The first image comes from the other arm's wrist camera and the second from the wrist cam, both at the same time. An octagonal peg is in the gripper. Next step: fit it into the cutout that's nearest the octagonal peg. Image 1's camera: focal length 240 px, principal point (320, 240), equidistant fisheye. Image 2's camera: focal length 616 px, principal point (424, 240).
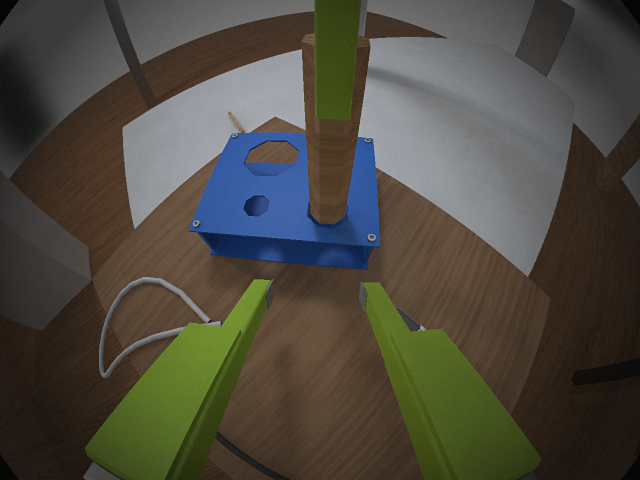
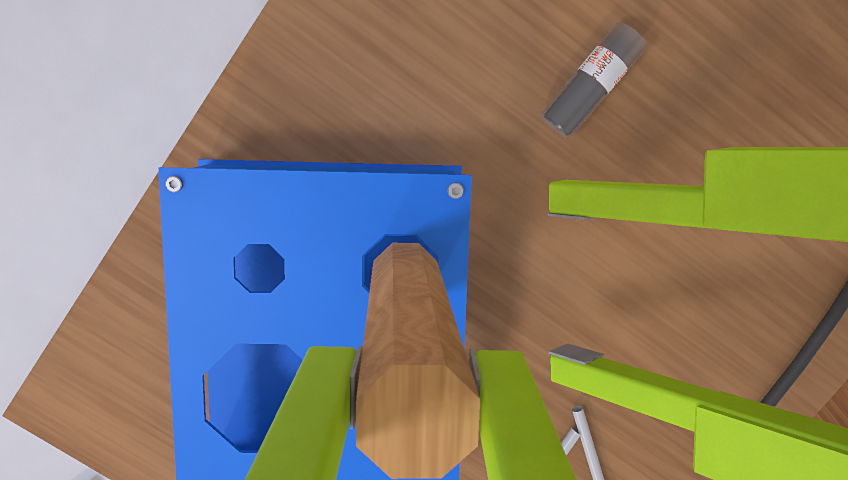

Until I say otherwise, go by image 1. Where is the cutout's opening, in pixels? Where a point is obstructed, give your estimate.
(327, 210)

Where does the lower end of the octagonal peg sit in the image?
(327, 209)

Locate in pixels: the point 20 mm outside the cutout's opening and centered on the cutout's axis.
(328, 191)

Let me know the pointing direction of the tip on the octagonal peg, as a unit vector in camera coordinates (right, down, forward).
[0.00, 0.44, 0.90]

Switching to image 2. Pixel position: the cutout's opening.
(400, 271)

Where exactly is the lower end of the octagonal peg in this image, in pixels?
(405, 273)

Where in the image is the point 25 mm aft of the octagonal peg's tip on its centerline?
(406, 293)

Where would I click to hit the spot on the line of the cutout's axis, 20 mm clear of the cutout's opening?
(399, 286)

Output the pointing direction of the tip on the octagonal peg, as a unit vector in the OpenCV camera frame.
[-0.05, -0.20, 0.98]

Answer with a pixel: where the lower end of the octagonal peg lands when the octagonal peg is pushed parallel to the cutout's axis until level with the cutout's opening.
(405, 271)

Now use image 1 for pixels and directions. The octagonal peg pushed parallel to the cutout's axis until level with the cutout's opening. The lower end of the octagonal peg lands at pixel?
(327, 212)

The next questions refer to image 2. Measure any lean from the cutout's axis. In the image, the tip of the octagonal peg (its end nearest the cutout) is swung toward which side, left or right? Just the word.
left

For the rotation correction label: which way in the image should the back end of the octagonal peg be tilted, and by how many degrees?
Left, 2°

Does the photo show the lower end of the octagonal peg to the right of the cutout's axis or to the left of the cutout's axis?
Right

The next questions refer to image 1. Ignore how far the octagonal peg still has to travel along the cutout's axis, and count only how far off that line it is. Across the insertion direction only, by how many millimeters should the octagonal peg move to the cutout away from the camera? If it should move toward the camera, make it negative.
+1.9 mm

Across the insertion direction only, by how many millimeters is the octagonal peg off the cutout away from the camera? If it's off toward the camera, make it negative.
-1.9 mm
